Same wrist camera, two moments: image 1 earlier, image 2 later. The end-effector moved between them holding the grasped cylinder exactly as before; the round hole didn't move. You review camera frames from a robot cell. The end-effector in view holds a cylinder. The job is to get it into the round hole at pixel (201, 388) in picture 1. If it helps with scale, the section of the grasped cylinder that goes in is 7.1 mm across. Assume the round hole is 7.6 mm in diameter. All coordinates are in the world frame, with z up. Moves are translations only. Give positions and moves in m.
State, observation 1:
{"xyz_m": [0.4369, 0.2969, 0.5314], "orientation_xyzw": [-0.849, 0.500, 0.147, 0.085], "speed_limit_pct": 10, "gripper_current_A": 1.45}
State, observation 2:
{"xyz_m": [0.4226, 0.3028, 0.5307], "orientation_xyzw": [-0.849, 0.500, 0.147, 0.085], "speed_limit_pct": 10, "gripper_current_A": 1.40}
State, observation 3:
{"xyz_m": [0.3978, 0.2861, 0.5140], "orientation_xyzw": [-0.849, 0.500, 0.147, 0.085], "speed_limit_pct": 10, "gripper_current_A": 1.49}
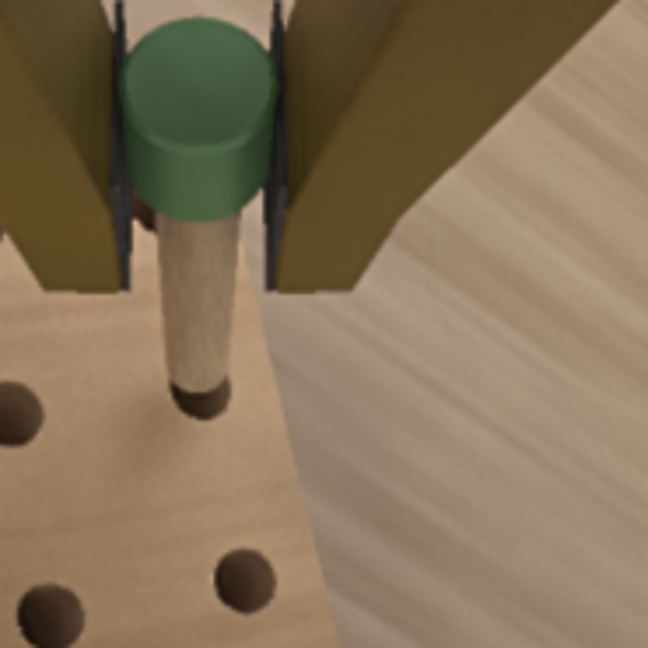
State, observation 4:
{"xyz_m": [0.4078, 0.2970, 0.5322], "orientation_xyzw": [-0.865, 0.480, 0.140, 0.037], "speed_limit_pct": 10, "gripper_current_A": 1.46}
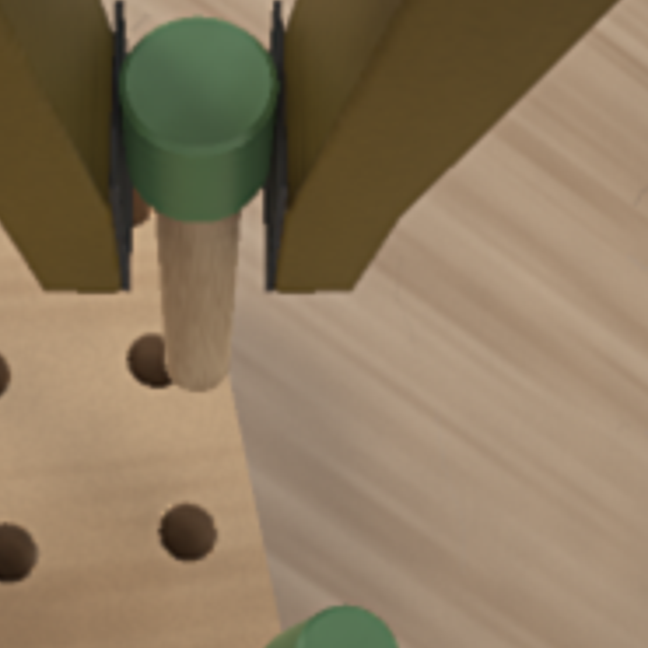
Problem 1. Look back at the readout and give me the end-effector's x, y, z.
[0.4078, 0.2970, 0.5322]
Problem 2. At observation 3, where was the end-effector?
[0.3978, 0.2861, 0.5140]
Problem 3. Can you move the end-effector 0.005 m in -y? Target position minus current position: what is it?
[0.0000, -0.0050, 0.0000]
